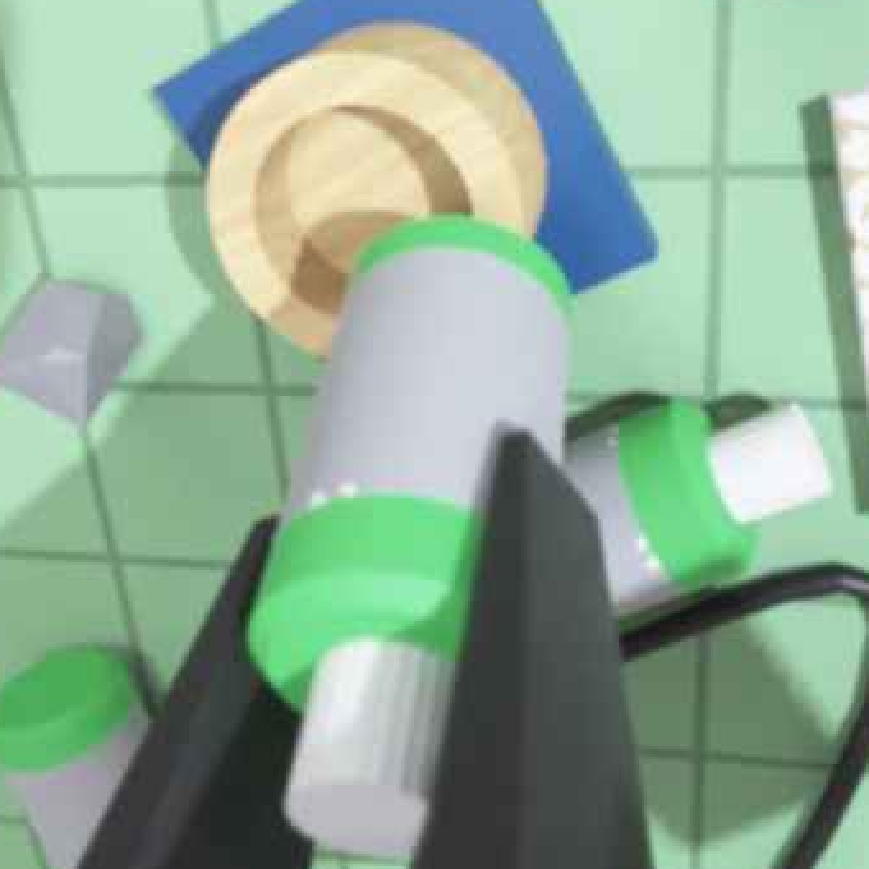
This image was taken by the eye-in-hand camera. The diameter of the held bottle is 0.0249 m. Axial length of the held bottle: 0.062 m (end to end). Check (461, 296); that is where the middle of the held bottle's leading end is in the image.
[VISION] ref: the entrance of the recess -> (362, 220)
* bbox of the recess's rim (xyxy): [253, 105, 474, 326]
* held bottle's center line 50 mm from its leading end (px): (390, 686)
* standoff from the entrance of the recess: 5.6 mm
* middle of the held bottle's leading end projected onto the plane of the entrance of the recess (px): (470, 278)
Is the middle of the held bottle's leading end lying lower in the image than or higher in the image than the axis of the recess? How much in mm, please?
lower, 6.2 mm
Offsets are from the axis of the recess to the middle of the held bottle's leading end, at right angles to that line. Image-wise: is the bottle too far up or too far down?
Too far down
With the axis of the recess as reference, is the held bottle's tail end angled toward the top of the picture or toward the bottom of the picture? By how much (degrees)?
down, 18°
